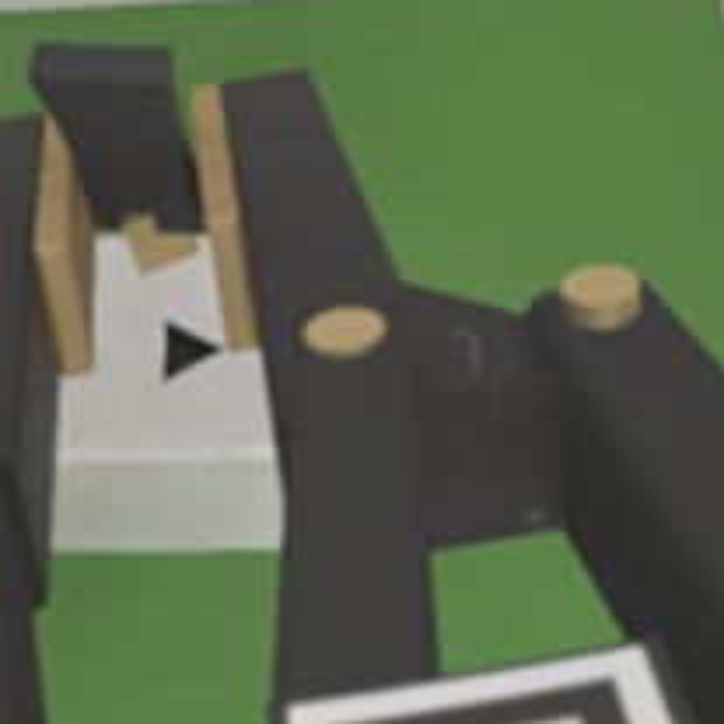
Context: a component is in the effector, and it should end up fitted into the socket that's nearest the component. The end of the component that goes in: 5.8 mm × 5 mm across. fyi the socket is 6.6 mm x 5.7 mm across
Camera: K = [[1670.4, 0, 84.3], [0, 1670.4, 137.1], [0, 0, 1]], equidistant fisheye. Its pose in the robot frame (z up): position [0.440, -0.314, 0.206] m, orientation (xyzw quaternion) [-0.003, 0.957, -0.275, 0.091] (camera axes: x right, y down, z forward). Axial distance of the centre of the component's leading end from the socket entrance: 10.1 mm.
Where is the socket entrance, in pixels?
(184, 350)

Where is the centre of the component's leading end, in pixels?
(165, 250)

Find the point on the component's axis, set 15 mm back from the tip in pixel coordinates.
(134, 163)

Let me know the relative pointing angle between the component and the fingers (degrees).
56.6

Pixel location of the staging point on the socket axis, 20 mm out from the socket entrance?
(154, 247)

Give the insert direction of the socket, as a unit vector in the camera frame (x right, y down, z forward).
[0.17, 0.53, 0.83]

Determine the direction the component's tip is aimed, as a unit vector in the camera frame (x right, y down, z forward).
[0.21, 0.53, 0.83]

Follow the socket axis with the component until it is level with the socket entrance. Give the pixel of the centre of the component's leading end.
(179, 301)

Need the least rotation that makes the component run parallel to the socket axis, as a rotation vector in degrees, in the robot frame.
[0, -2, 0]

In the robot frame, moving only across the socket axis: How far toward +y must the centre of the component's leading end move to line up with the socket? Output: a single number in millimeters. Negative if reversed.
5.0

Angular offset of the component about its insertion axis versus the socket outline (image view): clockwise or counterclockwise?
clockwise

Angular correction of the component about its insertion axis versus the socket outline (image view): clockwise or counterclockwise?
counterclockwise

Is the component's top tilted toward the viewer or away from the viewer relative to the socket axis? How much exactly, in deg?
0.5 degrees away

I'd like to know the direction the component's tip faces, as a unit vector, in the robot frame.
[-0.03, 0.00, -1.00]

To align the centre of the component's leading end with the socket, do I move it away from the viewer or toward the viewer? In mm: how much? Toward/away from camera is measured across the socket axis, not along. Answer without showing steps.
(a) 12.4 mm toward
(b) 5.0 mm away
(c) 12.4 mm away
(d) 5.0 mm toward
d

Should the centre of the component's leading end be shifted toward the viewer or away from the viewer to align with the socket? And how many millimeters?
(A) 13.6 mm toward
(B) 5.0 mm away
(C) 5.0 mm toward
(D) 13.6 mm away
C
